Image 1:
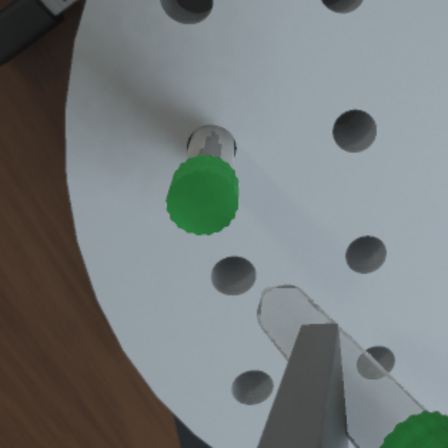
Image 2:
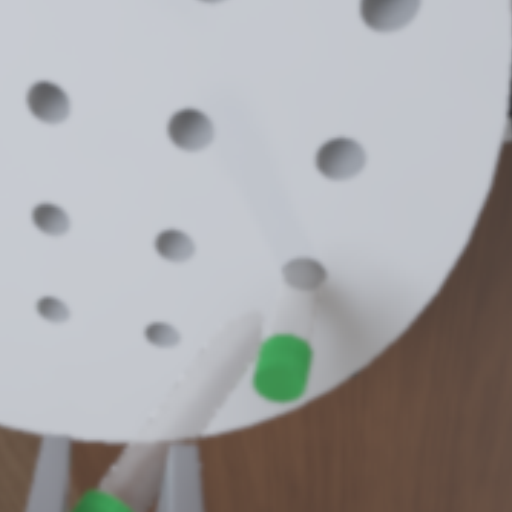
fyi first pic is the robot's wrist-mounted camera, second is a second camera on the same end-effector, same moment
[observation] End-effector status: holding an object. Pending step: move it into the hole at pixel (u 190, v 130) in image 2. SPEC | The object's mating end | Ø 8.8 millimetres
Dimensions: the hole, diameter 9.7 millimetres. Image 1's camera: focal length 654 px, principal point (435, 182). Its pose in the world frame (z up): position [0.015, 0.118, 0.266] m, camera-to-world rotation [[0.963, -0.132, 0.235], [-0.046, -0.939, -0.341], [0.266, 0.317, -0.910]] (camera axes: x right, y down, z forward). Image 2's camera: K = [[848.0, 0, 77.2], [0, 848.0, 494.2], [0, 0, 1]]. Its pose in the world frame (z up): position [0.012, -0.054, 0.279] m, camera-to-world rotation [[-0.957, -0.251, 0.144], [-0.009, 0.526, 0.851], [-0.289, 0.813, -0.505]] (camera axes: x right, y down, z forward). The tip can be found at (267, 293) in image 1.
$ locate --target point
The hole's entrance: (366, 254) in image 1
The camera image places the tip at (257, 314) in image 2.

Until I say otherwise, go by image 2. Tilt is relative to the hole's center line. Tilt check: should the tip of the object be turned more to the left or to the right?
left

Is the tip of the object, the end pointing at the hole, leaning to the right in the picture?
Yes

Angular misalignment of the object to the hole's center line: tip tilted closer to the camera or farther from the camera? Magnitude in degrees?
Closer, 5 degrees

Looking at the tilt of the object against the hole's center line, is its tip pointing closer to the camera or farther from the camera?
Closer

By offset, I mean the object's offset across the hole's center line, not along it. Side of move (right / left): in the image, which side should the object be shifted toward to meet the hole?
Left

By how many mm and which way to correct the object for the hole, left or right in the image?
22.9 mm left

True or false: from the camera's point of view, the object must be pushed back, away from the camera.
False

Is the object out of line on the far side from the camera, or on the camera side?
On the far side from the camera, 9.9 mm.
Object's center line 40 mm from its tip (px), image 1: (373, 409)
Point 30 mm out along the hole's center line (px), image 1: (392, 320)
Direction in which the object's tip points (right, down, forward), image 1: [-0.53, -0.22, 0.82]
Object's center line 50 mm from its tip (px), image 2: (114, 510)
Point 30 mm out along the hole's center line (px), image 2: (154, 229)
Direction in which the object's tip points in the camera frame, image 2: [0.56, -0.73, 0.40]
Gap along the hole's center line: 33.1 mm
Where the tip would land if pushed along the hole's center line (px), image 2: (286, 201)
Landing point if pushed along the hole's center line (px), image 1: (262, 221)
